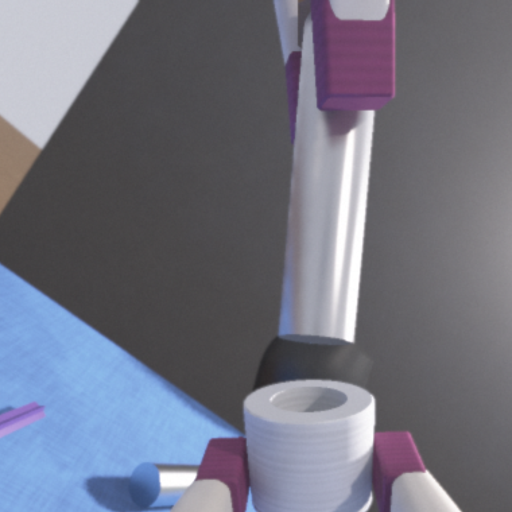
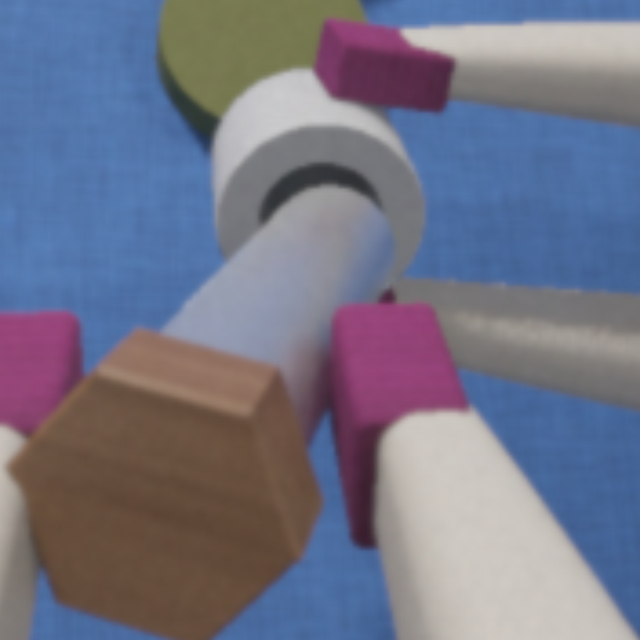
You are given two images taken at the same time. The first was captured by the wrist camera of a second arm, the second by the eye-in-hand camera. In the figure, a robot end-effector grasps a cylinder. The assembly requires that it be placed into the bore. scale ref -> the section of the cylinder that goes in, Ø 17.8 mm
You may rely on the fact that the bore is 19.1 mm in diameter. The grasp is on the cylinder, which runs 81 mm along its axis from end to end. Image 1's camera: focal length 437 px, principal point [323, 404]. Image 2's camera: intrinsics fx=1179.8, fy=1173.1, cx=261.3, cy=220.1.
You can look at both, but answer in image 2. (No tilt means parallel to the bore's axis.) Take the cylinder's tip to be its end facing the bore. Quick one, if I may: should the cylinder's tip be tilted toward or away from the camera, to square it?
Toward

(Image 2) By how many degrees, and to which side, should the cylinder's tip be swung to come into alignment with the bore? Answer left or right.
13 degrees, left

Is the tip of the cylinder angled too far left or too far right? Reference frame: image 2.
Too far right

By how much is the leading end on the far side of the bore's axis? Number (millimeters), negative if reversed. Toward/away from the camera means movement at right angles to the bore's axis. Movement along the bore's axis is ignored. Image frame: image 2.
-2.0

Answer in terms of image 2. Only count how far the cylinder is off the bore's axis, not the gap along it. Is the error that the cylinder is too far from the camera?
No
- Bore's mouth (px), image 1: [308, 398]
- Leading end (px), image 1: [315, 339]
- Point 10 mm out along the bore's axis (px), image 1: [307, 358]
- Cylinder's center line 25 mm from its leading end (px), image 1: [325, 233]
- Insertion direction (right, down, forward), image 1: [0.02, 0.94, 0.34]
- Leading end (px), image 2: [331, 248]
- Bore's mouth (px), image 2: [321, 221]
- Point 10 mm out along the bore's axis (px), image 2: [327, 249]
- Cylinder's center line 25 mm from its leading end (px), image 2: [295, 300]
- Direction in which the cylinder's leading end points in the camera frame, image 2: [0.22, -0.22, 0.95]
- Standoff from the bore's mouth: 14.4 mm
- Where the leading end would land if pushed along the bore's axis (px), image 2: [320, 209]
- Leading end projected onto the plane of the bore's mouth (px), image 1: [317, 397]

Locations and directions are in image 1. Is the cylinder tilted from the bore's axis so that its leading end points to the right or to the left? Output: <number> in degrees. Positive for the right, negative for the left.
-6

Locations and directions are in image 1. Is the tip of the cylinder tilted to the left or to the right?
The tip is tilted to the left.
